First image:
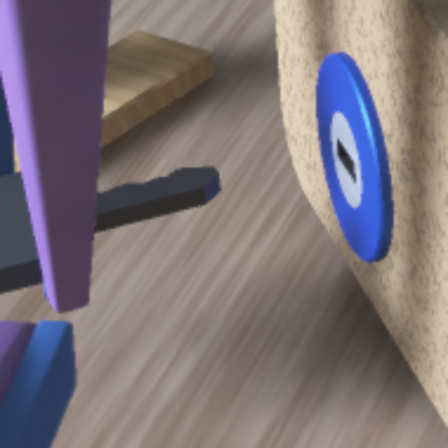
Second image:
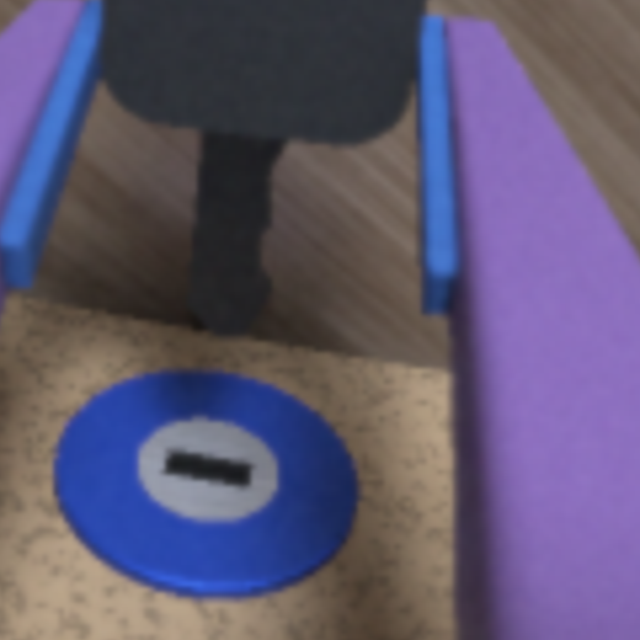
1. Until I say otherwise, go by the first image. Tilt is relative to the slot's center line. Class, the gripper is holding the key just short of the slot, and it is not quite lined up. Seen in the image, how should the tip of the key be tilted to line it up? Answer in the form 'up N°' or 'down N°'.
down 3.2°
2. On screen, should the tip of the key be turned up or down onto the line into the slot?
down
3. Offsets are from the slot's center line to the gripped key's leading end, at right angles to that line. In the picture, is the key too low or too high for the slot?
It's too high in the picture.
